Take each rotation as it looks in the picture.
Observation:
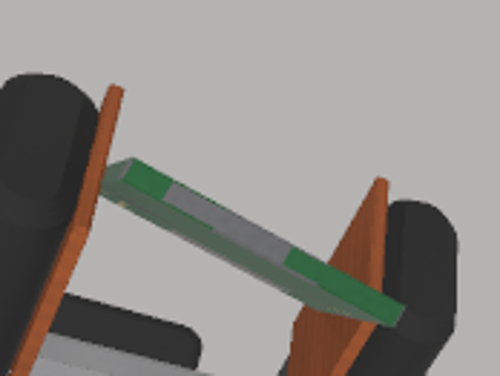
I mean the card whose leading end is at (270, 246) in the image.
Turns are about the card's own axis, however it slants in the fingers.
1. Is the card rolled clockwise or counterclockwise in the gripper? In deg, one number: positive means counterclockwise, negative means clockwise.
-12.1

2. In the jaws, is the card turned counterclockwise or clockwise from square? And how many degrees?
clockwise, 12.1 deg
